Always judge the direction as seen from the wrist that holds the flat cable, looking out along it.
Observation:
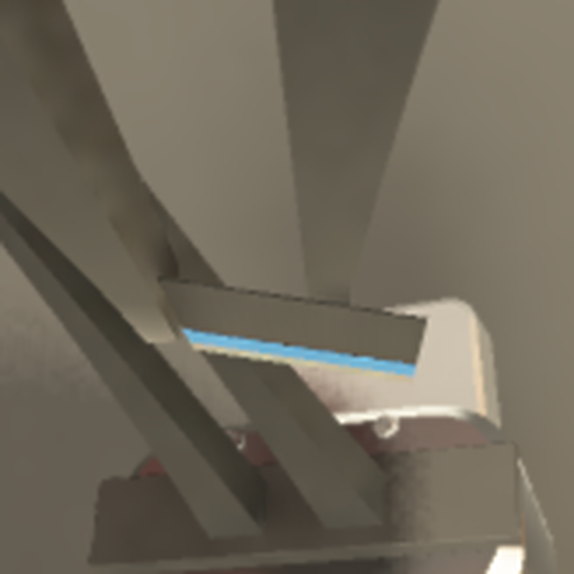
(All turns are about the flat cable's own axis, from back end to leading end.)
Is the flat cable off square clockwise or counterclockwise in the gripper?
clockwise
